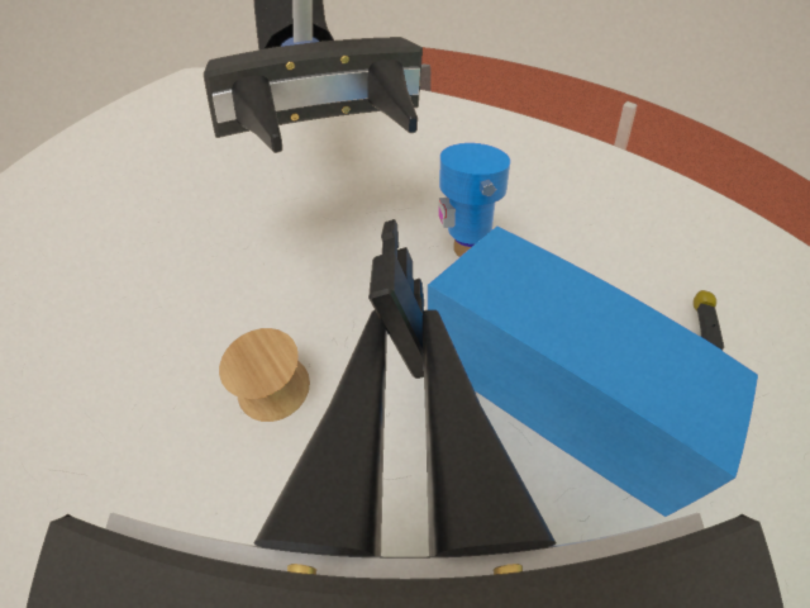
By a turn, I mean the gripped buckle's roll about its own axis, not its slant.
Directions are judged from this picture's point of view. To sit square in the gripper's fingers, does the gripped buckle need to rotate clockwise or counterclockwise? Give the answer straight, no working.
Clockwise

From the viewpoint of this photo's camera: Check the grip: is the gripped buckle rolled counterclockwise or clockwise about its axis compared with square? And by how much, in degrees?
Counterclockwise, 20 degrees

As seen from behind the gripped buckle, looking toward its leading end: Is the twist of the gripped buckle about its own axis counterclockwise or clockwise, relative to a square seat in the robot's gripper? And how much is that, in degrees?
Counterclockwise, 20 degrees

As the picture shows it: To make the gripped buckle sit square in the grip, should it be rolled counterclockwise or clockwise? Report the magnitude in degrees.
Clockwise, 20 degrees
